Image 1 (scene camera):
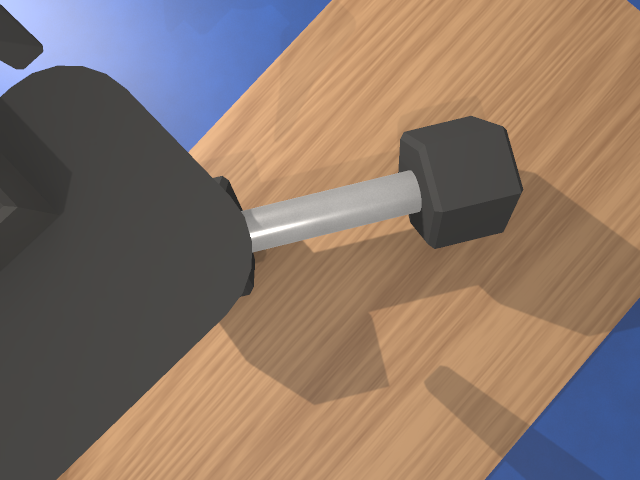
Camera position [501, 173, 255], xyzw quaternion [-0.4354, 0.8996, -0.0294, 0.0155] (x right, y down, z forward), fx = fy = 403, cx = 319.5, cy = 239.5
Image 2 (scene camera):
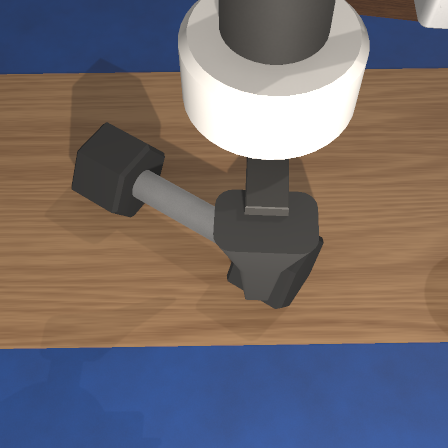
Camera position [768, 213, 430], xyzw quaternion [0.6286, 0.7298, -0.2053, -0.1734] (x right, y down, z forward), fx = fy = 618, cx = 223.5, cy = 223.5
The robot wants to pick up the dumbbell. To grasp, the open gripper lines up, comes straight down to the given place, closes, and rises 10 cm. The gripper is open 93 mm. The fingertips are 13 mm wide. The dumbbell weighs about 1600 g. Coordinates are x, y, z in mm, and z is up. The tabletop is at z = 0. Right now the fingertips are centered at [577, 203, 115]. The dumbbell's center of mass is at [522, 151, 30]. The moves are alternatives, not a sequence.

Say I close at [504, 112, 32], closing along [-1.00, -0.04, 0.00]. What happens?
It slips out of the fingers as they lift.

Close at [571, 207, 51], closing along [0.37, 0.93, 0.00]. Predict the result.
It slips out of the fingers as they lift.

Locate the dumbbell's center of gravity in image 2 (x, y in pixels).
[193, 212]
